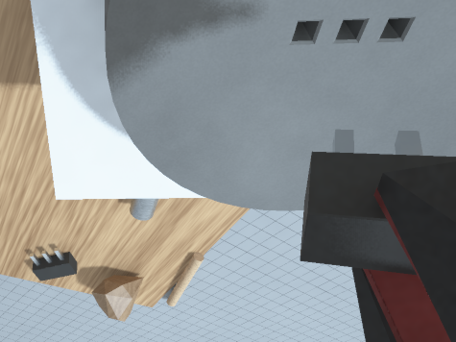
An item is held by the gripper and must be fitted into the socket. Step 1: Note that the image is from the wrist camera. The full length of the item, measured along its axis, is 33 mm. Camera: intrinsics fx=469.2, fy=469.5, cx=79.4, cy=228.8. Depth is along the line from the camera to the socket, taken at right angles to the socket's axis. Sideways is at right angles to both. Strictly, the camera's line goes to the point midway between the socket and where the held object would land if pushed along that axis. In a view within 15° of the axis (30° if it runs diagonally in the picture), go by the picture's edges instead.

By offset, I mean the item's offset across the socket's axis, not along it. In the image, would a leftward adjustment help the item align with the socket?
No
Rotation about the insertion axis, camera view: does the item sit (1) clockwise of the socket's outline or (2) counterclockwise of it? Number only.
2
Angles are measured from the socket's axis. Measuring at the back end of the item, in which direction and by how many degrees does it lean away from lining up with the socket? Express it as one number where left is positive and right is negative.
+11°
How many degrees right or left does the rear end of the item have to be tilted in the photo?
11° right.
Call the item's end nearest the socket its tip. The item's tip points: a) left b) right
b
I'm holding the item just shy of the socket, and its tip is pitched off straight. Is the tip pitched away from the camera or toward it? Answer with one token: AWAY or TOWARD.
AWAY
